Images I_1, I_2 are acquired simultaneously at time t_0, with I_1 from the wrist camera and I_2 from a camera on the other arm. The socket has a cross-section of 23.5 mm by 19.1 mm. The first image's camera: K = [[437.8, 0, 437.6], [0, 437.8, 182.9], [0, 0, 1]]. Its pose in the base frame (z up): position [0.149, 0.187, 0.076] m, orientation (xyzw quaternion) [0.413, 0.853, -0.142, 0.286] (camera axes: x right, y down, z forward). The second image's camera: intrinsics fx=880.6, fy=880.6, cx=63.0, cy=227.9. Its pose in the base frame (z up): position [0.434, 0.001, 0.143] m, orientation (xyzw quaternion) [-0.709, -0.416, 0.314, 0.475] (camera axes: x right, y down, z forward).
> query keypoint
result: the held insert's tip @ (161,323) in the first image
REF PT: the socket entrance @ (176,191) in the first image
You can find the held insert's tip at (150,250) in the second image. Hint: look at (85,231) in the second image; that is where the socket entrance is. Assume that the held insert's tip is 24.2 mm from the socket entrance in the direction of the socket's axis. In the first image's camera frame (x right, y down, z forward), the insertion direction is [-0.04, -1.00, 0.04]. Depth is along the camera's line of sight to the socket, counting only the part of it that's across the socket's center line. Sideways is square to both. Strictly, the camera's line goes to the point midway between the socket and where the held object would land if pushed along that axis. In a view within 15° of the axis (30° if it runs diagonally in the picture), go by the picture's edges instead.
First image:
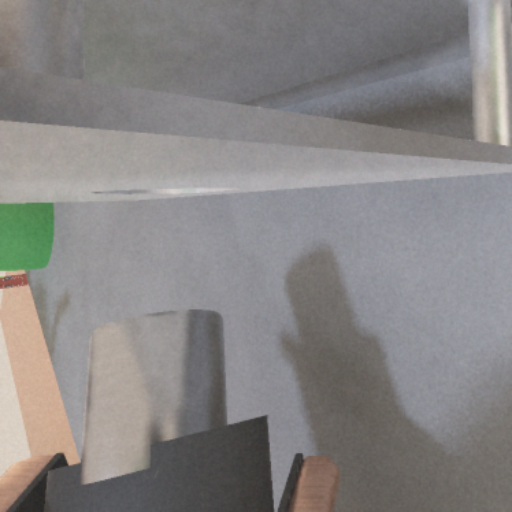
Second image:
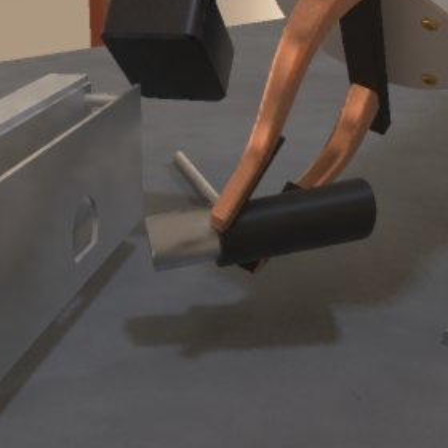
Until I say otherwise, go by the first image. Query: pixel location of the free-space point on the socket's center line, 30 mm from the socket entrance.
(179,366)

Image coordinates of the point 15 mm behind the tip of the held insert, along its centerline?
(160,412)

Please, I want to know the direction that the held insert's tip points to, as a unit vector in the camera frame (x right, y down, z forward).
[-0.23, -0.89, 0.38]

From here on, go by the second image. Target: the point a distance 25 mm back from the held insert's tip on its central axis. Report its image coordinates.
(232,234)

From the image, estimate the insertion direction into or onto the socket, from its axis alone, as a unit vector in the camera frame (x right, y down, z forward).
[-0.93, -0.09, 0.36]

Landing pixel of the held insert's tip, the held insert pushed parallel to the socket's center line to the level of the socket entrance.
(76,243)

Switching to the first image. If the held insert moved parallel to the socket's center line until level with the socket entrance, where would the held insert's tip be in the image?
(159,193)

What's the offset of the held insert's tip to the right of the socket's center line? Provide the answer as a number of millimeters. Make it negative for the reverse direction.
-2.7

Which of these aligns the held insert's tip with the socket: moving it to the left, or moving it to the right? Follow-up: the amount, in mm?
2.7 mm right

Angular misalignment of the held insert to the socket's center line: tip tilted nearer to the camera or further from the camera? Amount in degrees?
24° further

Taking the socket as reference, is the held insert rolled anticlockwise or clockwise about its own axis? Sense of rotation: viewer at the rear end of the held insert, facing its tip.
Clockwise

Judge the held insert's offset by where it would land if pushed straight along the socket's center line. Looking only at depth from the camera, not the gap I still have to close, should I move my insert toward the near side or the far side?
Toward the near side.
